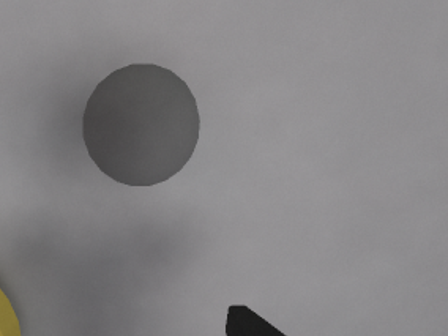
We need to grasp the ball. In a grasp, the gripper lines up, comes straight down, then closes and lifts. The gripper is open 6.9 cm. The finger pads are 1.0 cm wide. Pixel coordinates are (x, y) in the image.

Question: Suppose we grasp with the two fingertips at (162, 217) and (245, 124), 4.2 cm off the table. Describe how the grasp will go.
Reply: The fingers miss it, and close on air.
